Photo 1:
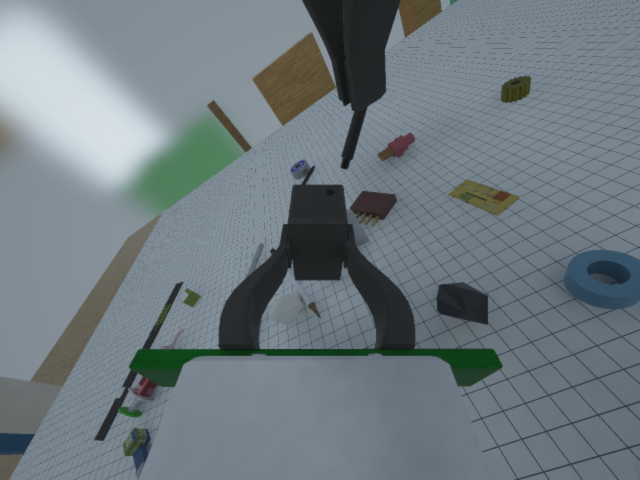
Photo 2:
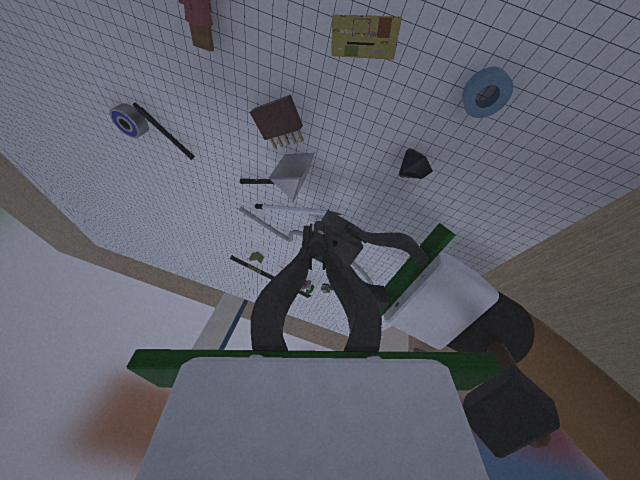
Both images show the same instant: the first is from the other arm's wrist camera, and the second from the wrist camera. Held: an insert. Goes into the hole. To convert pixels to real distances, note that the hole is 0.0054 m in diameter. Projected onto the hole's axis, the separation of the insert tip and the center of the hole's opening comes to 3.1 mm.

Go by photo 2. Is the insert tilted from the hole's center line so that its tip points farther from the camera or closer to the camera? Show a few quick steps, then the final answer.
If it were straight, the insert would be seen about 21° from end-on
It's seen about 8° from end-on
Its tail end leans 21 - 8 = 13° closer to the camera, so its tip points farther from the camera
Answer: farther
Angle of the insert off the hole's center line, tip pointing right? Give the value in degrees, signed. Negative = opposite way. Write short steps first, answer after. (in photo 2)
Tip at (318, 224)
50 mm back along its center line: (317, 238)
If it were straight, that would be at (317, 258)
The difference has a component of 1.2 px right
At about 1.93 px/mm, that's 1.2 / 1.93 = 0.6 mm
Its tail end leans asin(0.6 / 50) = 1° that way, so its tip points left
Answer: -1
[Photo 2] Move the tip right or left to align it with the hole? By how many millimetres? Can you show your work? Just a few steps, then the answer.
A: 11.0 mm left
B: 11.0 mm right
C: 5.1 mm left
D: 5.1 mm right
Tip at (318, 224), hole at (334, 243)
Gap along the axis ≈ 3.1 mm
Pushed straight in, it lands at (318, 222)
Its miss has a component of 14.6 px left
Scale that way ≈ 1.33 px/mm
Offset = 14.6 / 1.33 = 11.0 mm
Answer: B
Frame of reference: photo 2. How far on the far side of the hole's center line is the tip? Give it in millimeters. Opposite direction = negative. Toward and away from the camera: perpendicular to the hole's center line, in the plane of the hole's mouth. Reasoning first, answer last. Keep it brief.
Photo 2: tip at (318, 224), hole at (334, 243)
Photo 1: tip at (344, 167), hole at (329, 192)
Let g be the gap along the axis, d the offset away from photo 2's camera, and s the offset to the right in photo 2
s ≈ -11.0 mm
In photo 2 it looks -15.3 mm out along the axis: 0.44 g + 0.89 d + 0.06 s = -15.3
In photo 1 it looks 14.0 mm out along the axis: 0.81 g - 0.36 d - 0.47 s = 14.0
Solving: g = 2.9 mm, d = -17.9 mm
Answer: -17.9
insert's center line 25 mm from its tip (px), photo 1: (357, 120)
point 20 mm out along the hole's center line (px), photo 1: (331, 156)
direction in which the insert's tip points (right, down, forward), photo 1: [-0.20, 0.74, 0.65]
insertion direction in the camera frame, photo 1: [-0.01, 0.67, 0.74]
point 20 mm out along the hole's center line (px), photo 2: (336, 256)
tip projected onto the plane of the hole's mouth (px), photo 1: (343, 172)
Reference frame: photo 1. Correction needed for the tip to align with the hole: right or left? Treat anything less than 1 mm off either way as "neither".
left
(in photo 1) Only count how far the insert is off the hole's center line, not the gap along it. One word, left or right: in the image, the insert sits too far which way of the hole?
right
